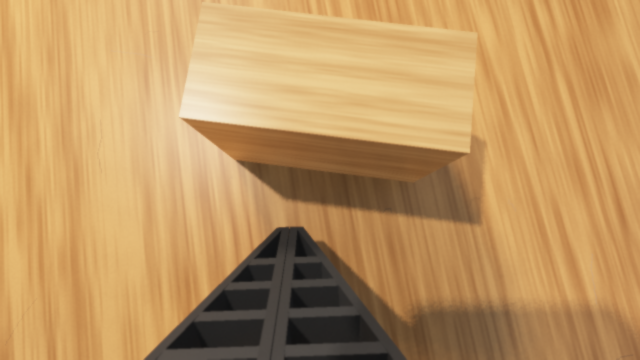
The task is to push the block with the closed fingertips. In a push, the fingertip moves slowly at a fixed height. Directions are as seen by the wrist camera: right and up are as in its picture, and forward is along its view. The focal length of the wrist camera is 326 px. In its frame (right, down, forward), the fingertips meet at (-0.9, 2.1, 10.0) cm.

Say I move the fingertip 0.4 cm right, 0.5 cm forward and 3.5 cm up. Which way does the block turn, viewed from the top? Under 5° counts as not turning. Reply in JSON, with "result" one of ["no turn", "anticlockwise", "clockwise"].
{"result": "clockwise"}
